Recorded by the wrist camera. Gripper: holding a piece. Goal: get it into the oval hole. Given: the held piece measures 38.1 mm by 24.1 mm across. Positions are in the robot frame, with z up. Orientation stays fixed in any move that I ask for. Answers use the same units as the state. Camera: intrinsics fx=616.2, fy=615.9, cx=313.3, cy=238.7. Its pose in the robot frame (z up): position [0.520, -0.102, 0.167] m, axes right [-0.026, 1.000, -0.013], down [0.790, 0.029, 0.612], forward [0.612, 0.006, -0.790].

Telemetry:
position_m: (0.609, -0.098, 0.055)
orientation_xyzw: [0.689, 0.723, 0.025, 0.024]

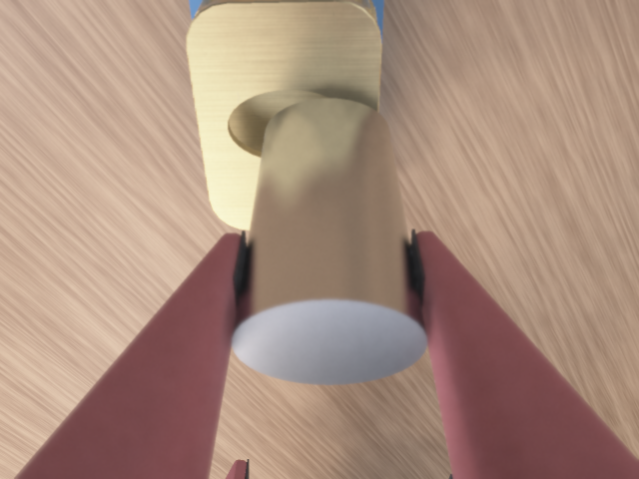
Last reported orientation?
[0.689, 0.723, 0.025, 0.024]
